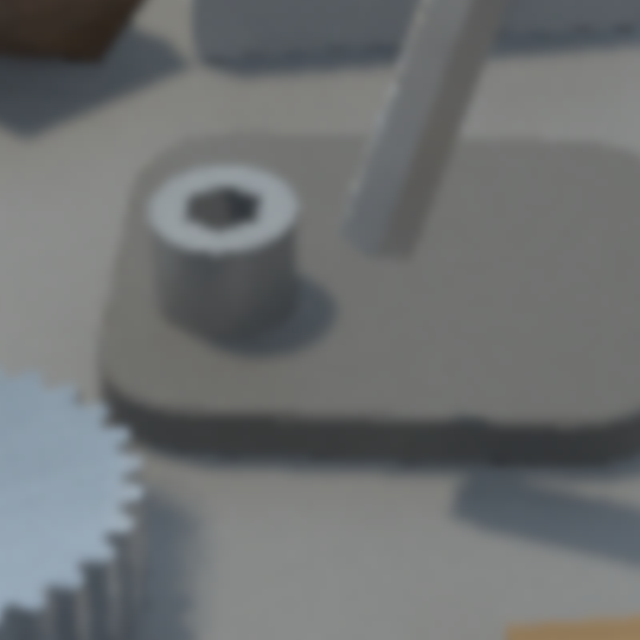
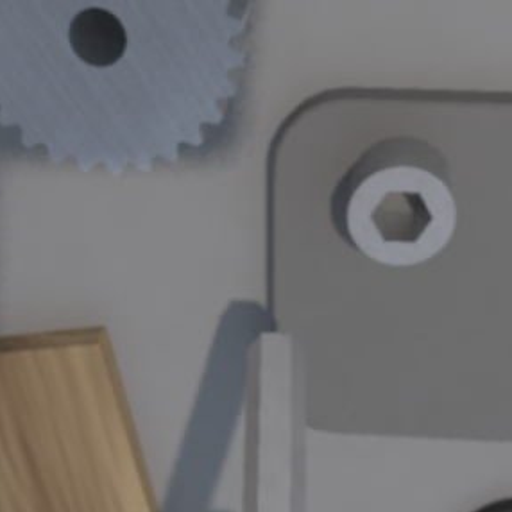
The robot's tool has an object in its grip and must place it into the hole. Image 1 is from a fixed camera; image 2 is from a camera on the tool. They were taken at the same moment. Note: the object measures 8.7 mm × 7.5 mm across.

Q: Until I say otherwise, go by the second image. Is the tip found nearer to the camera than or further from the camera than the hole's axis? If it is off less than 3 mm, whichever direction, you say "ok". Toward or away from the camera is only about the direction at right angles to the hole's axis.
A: further

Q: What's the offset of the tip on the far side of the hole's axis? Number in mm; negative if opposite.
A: 18

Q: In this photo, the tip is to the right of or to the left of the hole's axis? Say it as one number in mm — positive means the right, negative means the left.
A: -17

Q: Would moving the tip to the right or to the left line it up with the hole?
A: right

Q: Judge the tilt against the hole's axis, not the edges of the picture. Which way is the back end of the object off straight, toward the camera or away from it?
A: Away from the camera, by 19°.
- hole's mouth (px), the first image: [222, 208]
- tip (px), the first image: [376, 240]
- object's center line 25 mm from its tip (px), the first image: [453, 33]
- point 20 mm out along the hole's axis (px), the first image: [214, 49]
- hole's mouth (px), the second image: [401, 217]
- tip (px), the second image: [276, 346]
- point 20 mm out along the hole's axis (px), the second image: [402, 283]
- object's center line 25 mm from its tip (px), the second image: [274, 486]
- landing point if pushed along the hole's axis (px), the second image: [281, 316]
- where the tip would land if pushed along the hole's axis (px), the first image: [378, 312]

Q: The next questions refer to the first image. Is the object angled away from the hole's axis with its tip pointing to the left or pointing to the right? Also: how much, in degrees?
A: left, 19°
